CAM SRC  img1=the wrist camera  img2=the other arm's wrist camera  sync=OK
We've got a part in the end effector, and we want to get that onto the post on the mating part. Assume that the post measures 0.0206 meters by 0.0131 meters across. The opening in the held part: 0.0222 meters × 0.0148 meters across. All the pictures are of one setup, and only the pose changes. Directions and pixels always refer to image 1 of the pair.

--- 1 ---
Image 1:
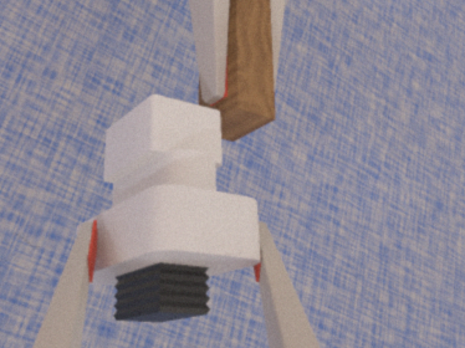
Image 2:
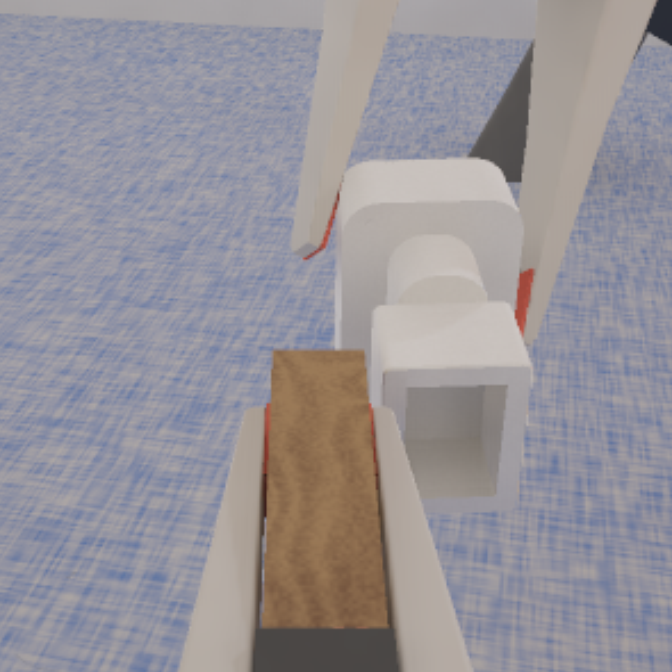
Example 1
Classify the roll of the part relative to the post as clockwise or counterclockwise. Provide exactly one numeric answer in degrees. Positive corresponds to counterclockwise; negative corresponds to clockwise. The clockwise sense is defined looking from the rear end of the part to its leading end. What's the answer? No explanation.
0
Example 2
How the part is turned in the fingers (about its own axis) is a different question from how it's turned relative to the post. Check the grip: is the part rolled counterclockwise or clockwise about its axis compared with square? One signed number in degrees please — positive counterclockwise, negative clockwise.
-30
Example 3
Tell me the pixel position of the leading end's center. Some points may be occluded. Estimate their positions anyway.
x=161, y=121
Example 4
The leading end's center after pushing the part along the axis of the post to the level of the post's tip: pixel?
x=161, y=118

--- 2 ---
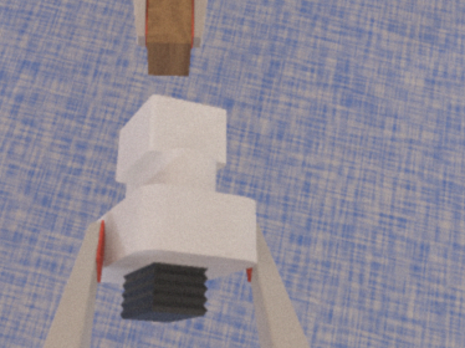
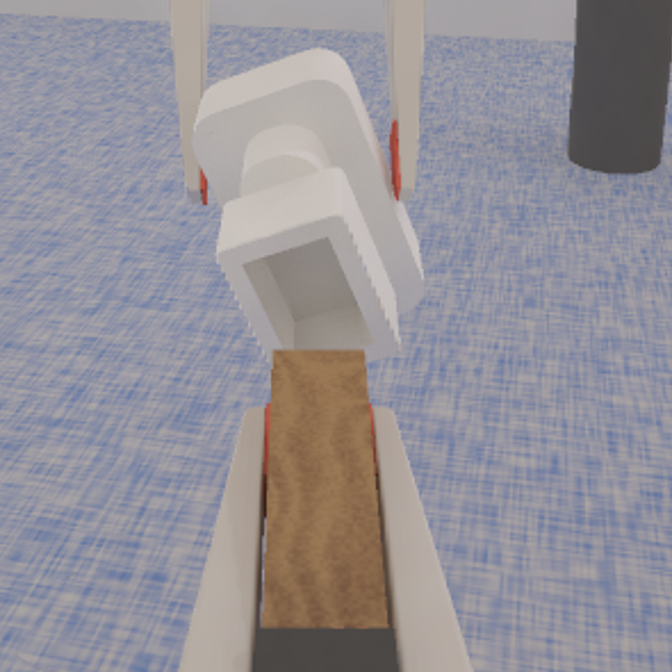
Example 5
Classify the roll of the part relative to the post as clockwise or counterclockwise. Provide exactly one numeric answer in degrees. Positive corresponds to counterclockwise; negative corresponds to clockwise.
-21
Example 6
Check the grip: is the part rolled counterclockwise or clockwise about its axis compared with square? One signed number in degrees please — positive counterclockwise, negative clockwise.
-21
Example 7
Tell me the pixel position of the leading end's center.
x=170, y=121
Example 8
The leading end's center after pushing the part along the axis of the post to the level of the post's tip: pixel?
x=172, y=55

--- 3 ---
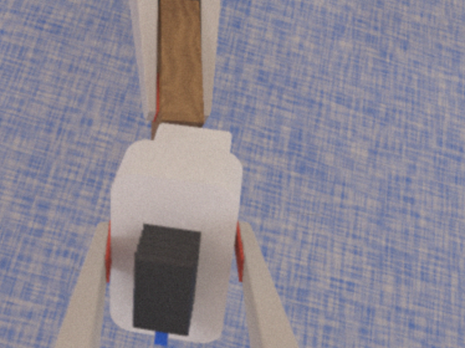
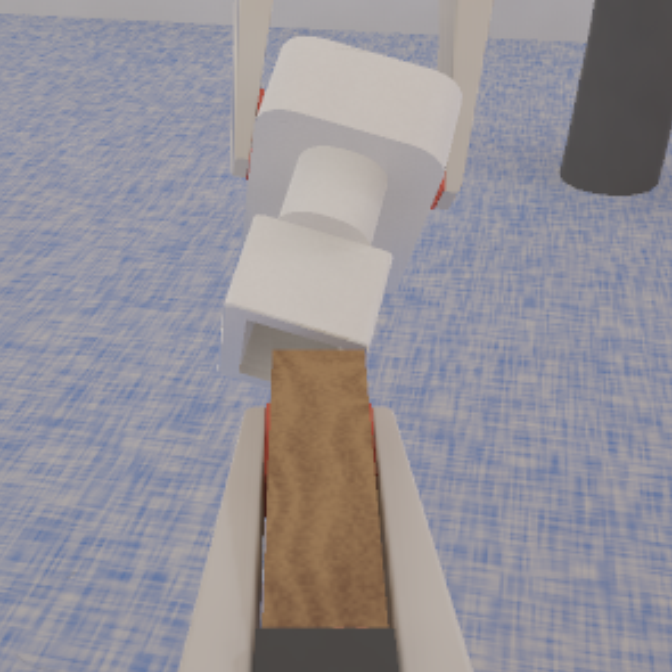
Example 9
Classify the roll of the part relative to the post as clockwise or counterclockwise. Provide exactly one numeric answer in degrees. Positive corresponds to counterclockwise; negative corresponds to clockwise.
10
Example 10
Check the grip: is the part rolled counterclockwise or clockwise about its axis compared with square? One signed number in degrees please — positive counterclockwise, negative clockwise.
-3
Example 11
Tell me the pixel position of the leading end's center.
x=192, y=167
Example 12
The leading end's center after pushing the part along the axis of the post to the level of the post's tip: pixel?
x=190, y=136

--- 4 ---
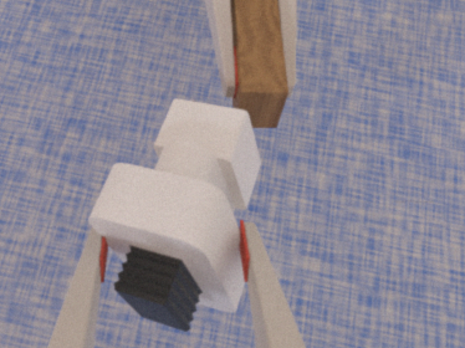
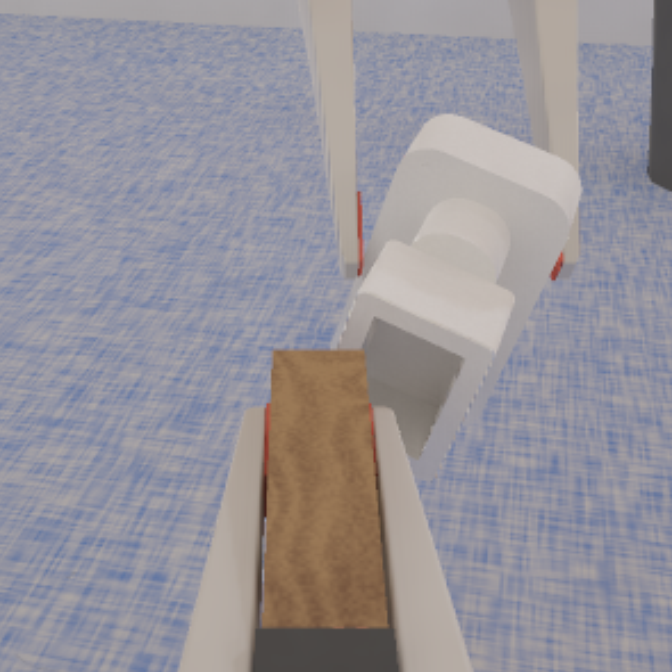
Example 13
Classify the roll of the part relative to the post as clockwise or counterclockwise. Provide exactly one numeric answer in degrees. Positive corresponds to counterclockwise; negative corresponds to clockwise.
16
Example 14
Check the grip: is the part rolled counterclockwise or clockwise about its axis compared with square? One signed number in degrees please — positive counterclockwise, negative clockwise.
16
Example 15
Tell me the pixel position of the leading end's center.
x=219, y=132
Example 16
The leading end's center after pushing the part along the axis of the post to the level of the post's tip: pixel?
x=218, y=114

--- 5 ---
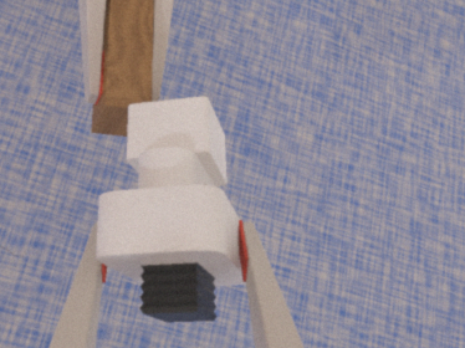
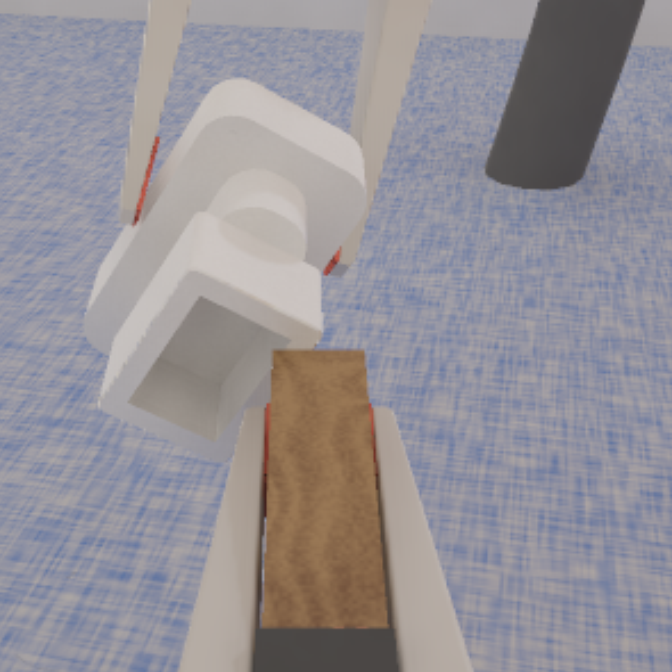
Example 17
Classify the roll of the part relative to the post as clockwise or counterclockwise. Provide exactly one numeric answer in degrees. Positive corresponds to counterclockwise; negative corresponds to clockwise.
31
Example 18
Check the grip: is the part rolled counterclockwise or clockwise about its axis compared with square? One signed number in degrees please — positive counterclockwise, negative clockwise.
15
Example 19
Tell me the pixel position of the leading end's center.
x=179, y=121
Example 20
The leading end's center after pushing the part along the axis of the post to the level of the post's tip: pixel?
x=179, y=120
